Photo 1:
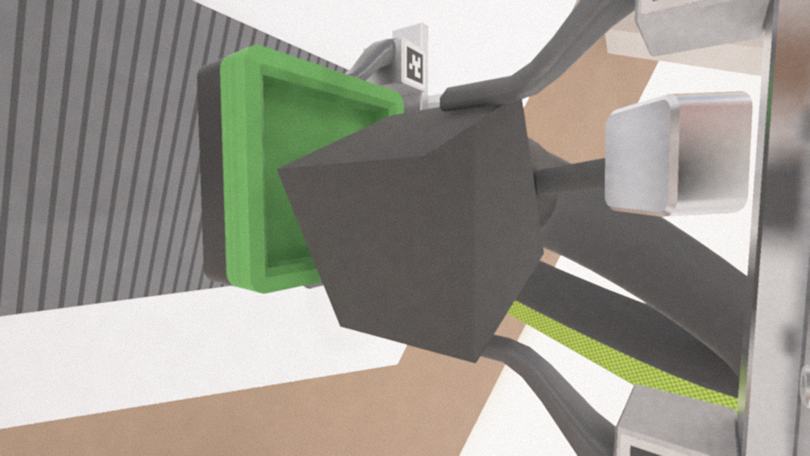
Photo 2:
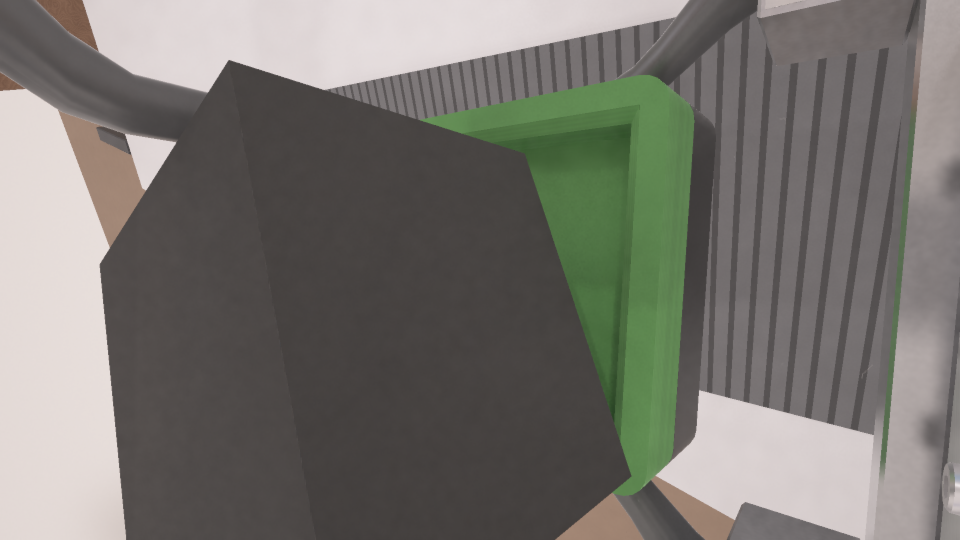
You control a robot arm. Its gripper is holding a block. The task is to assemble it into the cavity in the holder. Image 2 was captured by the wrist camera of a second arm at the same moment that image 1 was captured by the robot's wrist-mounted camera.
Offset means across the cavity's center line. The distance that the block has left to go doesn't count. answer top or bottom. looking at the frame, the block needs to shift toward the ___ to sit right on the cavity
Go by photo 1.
top

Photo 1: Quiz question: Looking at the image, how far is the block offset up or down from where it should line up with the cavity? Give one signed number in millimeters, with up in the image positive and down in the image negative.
-11.3 mm

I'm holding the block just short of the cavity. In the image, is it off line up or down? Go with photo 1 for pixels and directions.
down

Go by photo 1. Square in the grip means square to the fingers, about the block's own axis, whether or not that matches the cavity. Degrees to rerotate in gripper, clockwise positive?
+24°

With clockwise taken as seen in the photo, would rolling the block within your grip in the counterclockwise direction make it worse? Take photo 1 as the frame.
Yes

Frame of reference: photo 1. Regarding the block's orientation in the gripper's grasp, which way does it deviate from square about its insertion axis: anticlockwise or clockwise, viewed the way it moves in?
Anticlockwise

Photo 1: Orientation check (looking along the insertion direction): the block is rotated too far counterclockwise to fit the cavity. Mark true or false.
True

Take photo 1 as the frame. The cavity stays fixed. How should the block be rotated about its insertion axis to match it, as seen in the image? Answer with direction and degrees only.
clockwise 24 degrees

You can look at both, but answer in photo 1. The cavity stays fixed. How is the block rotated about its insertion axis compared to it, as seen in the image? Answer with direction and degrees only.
counterclockwise 24 degrees

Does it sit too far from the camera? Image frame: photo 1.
Yes.

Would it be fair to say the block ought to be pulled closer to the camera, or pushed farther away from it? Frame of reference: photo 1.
pulled
